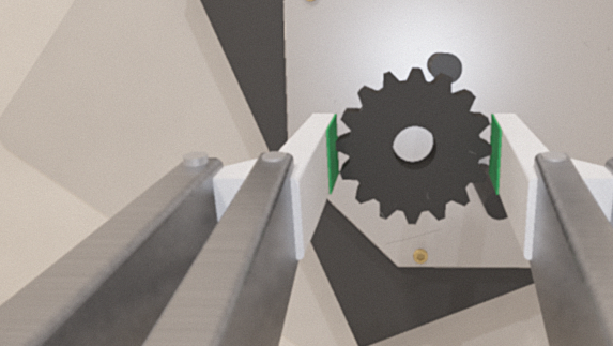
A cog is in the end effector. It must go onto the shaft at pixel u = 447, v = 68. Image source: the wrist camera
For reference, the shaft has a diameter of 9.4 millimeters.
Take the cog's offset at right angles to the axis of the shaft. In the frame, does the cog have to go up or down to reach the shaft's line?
It has to go up in the frame.

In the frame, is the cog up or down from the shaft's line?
It's down from the line in the frame.

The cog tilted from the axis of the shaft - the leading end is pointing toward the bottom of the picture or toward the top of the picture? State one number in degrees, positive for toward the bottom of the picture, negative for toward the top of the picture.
0

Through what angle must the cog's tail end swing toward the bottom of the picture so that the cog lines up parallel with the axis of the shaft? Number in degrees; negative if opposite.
0

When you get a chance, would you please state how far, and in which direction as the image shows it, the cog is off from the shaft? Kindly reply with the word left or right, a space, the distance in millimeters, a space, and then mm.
left 10.2 mm

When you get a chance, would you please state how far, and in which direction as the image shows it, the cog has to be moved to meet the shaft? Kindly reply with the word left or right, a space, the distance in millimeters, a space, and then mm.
right 10.2 mm

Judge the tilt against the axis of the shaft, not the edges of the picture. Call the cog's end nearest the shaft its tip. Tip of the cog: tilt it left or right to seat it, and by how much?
Right by 3°

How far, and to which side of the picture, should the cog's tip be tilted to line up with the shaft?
3° to the right

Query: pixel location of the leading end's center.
x=412, y=141

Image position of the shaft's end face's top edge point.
x=447, y=52

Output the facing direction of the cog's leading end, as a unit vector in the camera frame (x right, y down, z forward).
[-0.06, -0.18, 0.98]

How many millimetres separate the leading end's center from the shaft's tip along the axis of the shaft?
Can't tell exactly from nearly end-on: probably 5 to 22 mm. A look from the side would help.

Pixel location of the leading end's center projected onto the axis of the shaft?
x=449, y=69

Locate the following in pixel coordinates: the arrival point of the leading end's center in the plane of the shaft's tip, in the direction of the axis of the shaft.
x=412, y=136

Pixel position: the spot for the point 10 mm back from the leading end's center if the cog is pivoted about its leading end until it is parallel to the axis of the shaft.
x=413, y=147
